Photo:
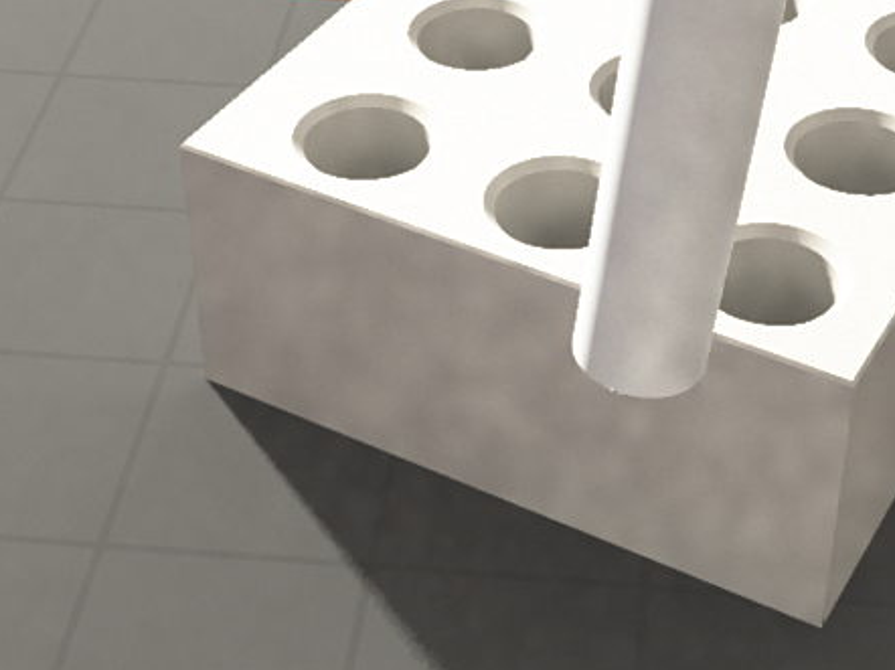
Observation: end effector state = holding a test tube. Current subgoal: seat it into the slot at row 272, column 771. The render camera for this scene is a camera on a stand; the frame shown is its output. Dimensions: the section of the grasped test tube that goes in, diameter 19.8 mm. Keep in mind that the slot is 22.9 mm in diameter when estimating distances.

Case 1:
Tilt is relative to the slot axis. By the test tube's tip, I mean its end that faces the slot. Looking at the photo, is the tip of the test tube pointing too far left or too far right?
It's pointing too far left.
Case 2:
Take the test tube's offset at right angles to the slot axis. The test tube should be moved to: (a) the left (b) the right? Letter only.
b
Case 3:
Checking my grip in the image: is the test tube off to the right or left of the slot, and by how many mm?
Left, 19 mm
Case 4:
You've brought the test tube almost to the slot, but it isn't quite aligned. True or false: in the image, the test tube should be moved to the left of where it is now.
False
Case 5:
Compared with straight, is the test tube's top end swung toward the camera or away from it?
The top end is swung away from the camera.
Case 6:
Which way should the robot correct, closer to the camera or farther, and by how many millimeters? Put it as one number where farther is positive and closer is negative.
+35 mm
